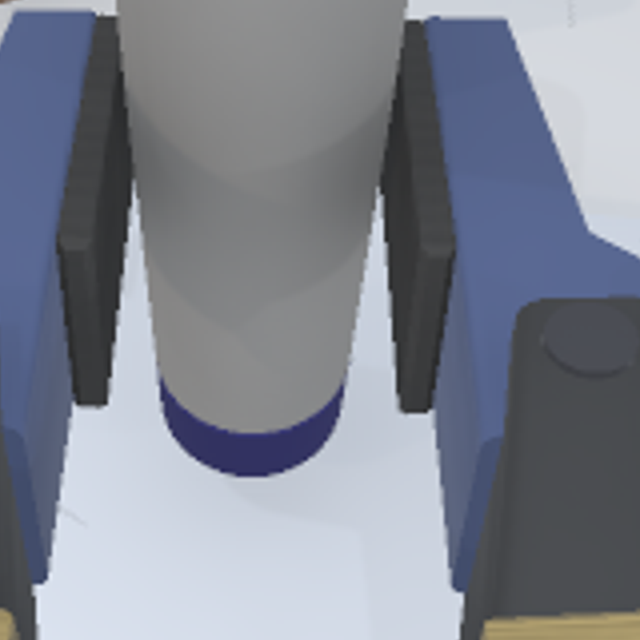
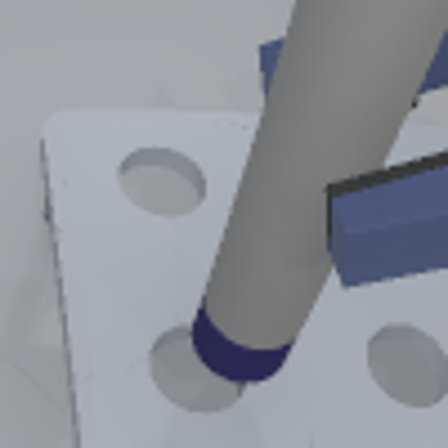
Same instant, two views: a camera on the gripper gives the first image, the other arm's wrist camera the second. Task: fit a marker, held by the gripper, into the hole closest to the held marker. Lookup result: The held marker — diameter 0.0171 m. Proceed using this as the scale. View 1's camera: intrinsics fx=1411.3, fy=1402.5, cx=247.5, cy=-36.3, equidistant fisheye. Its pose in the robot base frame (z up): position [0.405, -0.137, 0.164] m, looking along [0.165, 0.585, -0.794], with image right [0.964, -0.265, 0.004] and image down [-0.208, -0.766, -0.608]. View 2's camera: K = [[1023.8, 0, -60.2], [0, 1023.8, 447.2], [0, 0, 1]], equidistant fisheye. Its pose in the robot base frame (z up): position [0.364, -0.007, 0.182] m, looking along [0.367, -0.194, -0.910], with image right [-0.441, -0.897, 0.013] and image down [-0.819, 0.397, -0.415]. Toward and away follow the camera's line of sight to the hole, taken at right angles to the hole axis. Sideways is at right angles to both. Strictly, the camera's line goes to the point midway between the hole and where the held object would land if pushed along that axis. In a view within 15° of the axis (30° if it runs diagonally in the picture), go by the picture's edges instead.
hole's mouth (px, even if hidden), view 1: [249, 367]
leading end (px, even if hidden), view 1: [251, 397]
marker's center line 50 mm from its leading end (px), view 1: [258, 101]
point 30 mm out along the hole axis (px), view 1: [251, 238]
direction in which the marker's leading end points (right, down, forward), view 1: [-0.01, 0.65, 0.76]
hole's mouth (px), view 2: [198, 367]
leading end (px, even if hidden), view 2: [238, 342]
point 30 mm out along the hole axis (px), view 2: [244, 271]
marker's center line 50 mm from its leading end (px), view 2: [317, 152]
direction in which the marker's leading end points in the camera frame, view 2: [0.04, 0.41, 0.91]
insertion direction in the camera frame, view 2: [-0.01, 0.42, 0.91]
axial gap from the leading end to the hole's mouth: 7.0 mm
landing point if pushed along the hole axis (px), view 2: [228, 362]
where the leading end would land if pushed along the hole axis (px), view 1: [251, 421]
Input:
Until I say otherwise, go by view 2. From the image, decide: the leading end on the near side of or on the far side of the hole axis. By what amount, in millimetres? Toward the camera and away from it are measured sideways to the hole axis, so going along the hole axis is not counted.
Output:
far side, 3.9 mm
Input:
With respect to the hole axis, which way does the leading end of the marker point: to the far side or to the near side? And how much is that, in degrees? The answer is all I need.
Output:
far side, 1.8 deg
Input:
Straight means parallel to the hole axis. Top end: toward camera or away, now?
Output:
toward
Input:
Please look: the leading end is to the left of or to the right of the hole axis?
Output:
right
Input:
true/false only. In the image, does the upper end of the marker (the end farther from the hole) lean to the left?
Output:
true
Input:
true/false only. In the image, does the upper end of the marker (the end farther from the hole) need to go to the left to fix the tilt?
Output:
false
